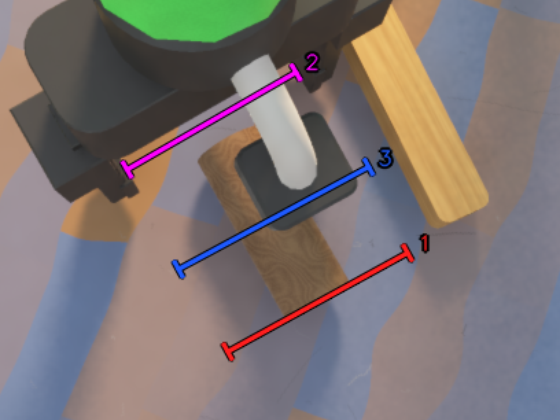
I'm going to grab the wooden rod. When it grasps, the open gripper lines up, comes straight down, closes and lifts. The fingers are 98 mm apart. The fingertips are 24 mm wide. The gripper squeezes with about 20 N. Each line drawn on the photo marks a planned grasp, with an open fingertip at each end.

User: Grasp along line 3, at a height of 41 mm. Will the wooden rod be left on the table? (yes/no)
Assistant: yes
